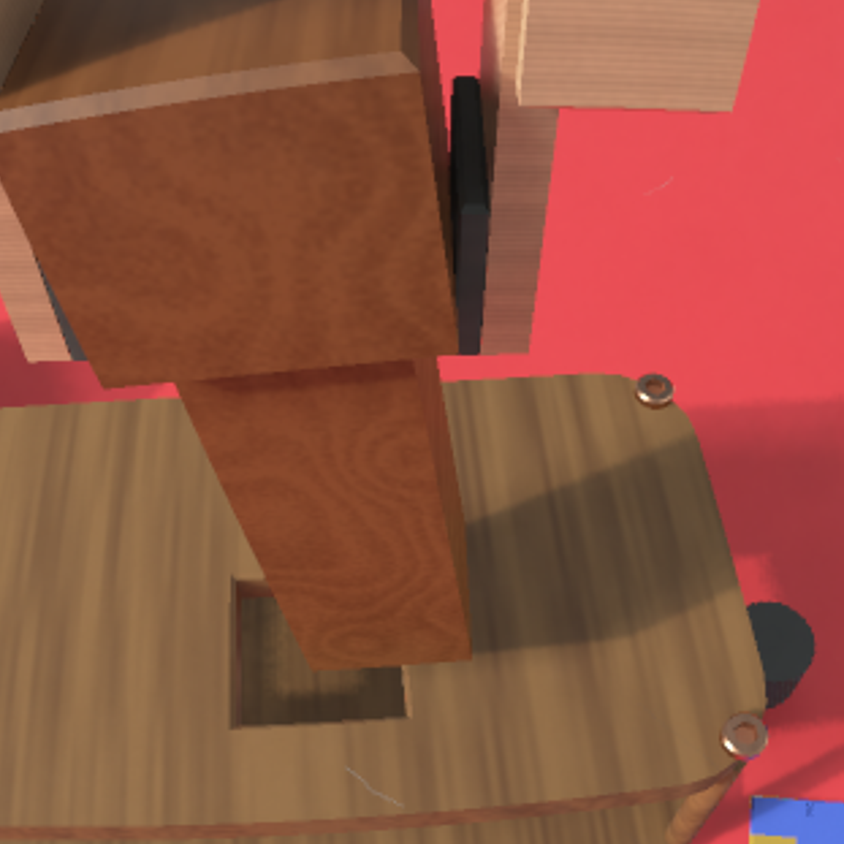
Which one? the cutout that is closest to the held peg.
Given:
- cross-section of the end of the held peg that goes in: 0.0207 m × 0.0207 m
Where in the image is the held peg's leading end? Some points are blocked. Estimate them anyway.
(392, 599)

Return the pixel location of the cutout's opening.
(317, 644)

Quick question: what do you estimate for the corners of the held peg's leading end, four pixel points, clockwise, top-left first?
(326, 546), (457, 535), (463, 656), (323, 666)

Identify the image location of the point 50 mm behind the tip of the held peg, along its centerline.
(317, 351)

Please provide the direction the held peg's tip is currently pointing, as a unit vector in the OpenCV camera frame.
[0.08, 0.62, 0.78]

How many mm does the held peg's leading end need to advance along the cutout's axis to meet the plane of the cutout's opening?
11.0 mm

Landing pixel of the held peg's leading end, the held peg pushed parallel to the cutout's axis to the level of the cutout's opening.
(394, 638)

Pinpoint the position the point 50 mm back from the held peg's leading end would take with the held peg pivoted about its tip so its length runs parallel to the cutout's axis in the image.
(380, 340)

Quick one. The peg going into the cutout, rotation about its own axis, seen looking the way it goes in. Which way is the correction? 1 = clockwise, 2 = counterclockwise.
2

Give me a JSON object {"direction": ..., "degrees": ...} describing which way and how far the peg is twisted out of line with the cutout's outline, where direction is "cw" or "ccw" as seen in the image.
{"direction": "cw", "degrees": 3}

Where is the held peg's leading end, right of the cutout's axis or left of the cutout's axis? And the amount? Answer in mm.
right, 10.9 mm

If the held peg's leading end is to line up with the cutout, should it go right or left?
left

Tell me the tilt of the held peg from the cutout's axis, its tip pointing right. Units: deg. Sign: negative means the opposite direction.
7

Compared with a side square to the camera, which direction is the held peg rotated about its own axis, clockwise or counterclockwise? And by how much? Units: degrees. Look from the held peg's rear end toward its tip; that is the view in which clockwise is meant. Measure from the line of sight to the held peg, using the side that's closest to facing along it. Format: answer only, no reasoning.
clockwise, 15 degrees
